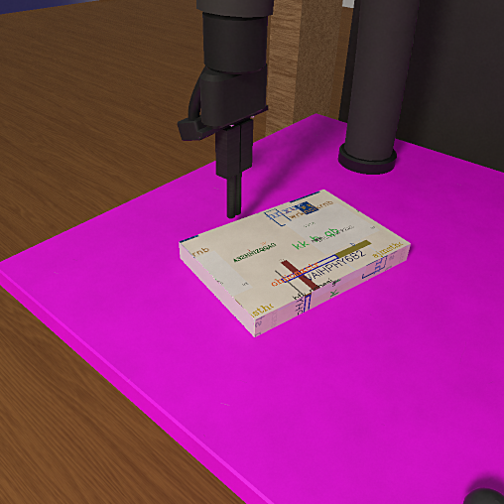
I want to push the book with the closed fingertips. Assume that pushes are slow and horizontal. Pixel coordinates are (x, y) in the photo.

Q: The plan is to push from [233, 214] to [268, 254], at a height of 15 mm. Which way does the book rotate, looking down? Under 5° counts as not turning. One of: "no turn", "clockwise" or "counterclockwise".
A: counterclockwise
